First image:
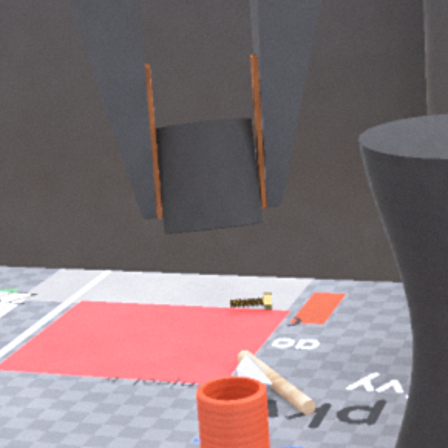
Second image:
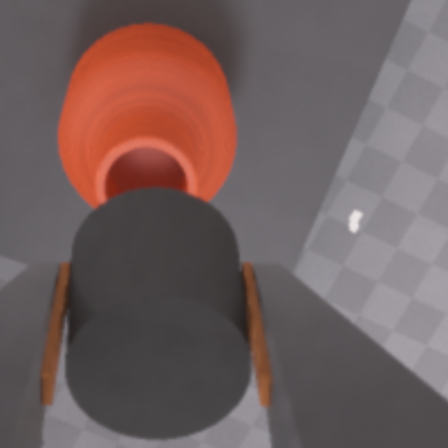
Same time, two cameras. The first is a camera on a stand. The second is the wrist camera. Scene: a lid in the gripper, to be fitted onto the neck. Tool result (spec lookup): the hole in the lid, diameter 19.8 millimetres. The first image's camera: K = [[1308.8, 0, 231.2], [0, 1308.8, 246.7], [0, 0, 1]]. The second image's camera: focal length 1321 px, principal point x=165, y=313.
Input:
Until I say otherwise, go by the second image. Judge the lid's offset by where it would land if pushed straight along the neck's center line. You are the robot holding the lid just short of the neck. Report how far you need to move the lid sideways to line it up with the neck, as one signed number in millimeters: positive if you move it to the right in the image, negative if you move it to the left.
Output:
-1.6 mm
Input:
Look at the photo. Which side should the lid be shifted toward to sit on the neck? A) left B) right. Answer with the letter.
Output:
A
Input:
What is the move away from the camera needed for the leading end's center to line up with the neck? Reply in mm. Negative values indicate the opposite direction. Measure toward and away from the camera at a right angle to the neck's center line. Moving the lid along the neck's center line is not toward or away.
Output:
3.3
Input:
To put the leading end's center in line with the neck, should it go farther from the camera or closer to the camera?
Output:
Farther
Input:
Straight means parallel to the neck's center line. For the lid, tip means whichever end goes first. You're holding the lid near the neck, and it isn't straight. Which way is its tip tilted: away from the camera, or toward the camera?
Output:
toward
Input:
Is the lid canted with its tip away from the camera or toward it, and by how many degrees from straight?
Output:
Tip toward the camera, 15°
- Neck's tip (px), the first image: x=230, y=388
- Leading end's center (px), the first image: x=213, y=228
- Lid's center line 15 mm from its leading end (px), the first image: x=207, y=167
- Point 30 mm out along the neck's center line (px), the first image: x=222, y=277
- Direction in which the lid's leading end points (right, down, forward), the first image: [0.11, 0.99, 0.04]
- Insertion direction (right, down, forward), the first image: [0.07, 0.96, 0.29]
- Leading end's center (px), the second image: x=155, y=257
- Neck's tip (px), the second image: x=146, y=187
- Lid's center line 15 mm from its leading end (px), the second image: x=157, y=321
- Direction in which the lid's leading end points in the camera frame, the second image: [-0.02, -0.61, 0.79]
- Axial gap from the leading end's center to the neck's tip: 43.9 mm
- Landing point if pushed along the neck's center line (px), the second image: x=155, y=169
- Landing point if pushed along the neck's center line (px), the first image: x=226, y=394
